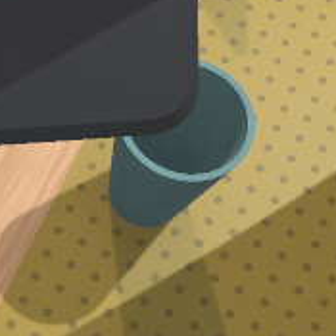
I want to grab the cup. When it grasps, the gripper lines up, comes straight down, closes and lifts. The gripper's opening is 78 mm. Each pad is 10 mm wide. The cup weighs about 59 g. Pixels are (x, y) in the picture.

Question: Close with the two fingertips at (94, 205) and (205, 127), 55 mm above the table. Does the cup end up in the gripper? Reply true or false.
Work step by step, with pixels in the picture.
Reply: Way in: a finger hits the cup at (227, 77).
Answer: false
